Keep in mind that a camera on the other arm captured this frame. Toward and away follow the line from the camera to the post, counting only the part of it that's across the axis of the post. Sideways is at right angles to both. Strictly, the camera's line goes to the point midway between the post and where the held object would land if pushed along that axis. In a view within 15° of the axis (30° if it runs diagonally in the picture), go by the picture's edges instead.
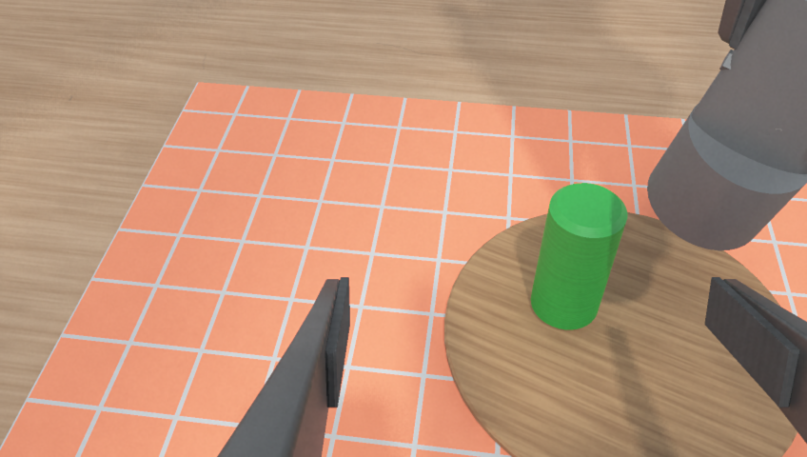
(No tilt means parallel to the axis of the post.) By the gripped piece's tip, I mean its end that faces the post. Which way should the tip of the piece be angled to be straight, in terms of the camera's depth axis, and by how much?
Toward the camera, 5.5°
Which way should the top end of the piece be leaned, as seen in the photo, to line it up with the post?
Left
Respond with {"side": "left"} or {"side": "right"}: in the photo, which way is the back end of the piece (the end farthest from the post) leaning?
{"side": "right"}
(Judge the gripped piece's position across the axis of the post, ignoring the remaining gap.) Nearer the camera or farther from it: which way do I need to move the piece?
Farther from it.
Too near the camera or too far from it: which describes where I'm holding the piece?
Too near the camera.
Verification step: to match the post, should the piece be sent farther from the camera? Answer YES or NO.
YES
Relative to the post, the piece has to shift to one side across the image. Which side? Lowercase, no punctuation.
left
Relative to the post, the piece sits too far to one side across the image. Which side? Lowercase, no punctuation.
right
